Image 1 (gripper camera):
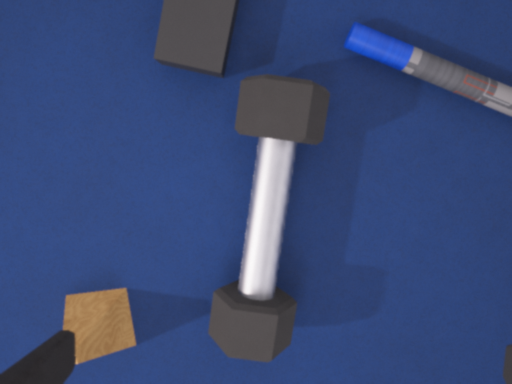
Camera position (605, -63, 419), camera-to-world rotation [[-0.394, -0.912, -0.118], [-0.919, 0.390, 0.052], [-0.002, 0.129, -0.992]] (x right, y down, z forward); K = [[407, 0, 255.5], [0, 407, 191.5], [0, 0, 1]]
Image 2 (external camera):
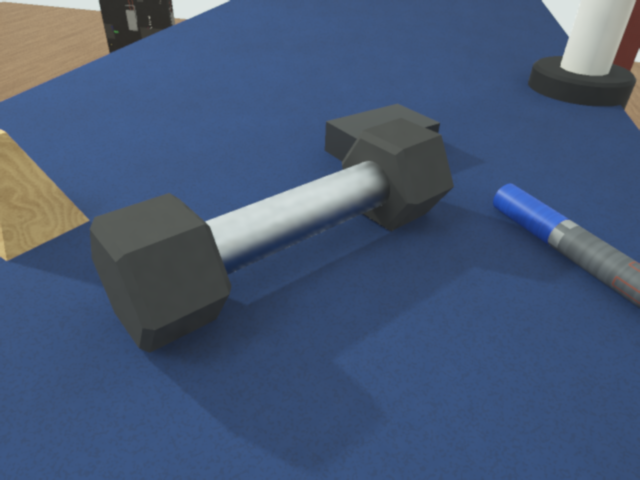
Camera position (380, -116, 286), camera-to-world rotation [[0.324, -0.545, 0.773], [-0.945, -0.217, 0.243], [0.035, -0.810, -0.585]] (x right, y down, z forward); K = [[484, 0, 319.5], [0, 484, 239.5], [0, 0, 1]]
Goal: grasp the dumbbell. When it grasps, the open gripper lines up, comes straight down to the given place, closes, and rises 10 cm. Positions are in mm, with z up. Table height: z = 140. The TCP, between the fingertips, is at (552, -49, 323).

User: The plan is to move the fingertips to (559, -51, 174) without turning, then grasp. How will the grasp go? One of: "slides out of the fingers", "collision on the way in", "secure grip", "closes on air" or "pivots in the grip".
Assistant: slides out of the fingers

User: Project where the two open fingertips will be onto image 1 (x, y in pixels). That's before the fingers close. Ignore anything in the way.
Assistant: (181, 213) and (356, 218)

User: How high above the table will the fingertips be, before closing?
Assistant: 34 mm

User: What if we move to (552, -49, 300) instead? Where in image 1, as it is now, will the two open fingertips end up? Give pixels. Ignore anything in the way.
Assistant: (109, 310) and (458, 320)

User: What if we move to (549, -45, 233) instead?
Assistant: (154, 259) and (381, 266)

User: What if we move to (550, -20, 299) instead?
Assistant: (30, 349) and (371, 359)

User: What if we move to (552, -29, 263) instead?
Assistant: (96, 290) and (365, 298)

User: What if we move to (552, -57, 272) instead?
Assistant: (155, 270) and (441, 279)
